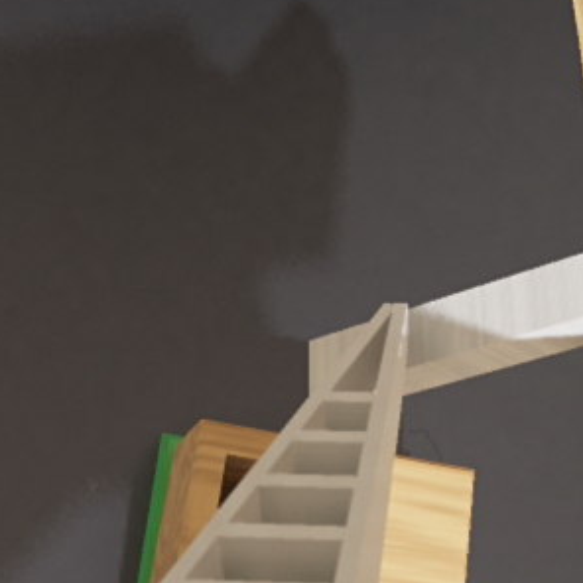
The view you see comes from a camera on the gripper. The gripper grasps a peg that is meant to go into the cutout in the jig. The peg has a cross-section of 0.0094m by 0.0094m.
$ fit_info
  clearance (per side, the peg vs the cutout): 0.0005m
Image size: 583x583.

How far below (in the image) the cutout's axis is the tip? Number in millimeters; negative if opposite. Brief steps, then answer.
Tip at x=326, y=376, cutout at x=248, y=485
Gap along the axis ≈ 40.6 mm
Pushed straight in, it lands at x=264, y=428
Its miss has a component of 58.2 px toward the top of the picture
Scale that way ≈ 5.27 px/mm
Offset = 58.2 / 5.27 = 11.0 mm
Answer: -11.0

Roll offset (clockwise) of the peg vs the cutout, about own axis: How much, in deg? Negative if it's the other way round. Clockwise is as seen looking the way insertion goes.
-4

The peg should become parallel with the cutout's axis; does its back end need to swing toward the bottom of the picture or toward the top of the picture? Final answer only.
Down

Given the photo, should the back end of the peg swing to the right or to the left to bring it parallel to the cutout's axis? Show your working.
Tip at x=326, y=376
30 mm back along its center line: x=483, y=330
If it were straight, that would be at x=389, y=324
The difference has a component of 108.3 px to the right
At about 6.48 px/mm, that's 108.3 / 6.48 = 16.7 mm
Its back end leans asin(16.7 / 30) = 34° that way, so its tip points to the left
Answer: Left

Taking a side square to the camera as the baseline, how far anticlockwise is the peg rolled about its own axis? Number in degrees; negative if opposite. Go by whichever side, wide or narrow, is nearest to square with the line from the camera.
-26

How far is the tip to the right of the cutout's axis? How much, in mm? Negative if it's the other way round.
2.3

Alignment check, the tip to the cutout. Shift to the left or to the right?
Left

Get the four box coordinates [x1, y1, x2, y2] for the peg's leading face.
[309, 344, 343, 408]

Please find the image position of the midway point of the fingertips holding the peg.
x=501, y=326

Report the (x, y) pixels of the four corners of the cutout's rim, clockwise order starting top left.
x=226, y=453, x=279, y=463, x=271, y=517, x=217, y=508

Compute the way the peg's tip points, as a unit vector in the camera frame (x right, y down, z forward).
[-0.83, 0.28, 0.48]

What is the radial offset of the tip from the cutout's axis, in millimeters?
11.3 mm
